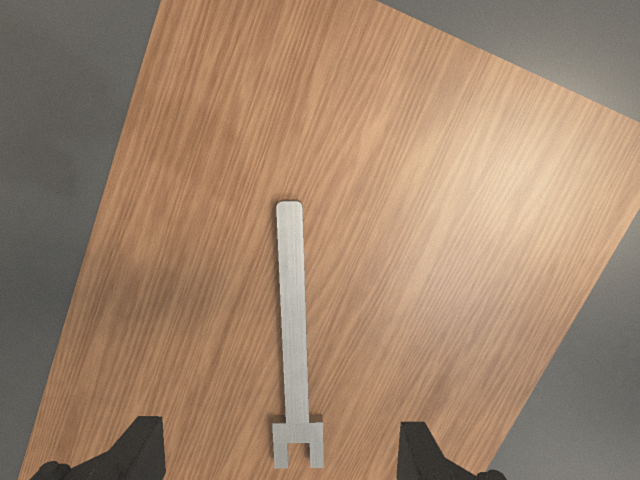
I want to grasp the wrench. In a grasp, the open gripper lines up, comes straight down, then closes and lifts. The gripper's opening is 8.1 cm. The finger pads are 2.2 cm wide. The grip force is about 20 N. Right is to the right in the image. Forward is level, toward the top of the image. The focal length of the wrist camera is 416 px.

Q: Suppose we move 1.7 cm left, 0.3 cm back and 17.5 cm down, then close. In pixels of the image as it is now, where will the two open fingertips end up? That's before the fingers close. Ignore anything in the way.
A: (225, 286) and (332, 289)

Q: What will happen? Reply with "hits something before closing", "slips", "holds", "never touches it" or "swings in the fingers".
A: holds
